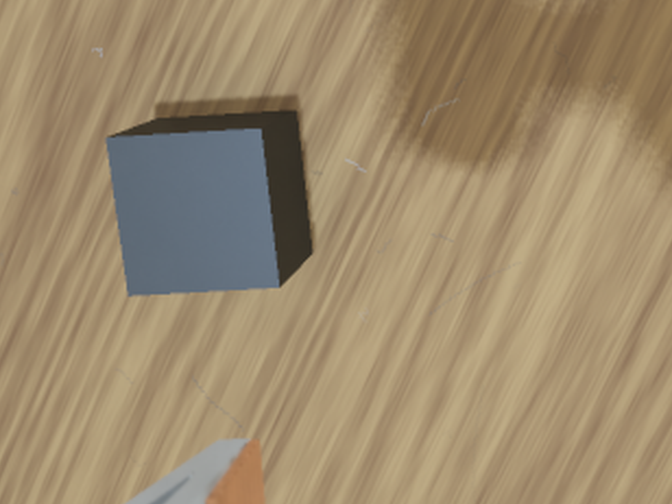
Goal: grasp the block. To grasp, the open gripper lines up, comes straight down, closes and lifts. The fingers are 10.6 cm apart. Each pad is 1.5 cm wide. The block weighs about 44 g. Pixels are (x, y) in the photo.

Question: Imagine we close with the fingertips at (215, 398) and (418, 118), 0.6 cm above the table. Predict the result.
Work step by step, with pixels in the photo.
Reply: Way in: clear.
The fingers overlap it by 2.2 cm from their tips.
They meet a corner or a slope.
That's too steep for friction to hold.
Answer: It slips out as the fingers close.
